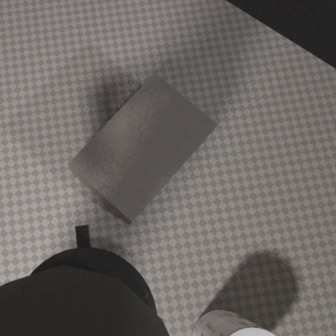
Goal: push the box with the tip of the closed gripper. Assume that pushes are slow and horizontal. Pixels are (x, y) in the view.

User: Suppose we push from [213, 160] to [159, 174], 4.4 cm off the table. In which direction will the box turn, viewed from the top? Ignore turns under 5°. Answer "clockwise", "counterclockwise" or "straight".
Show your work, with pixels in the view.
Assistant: In the view, it goes mostly left.
The center of mass is at [141, 150].
The push's line passes below the center of mass.
Pushing left, below the center of mass, turns it clockwise.
Answer: clockwise
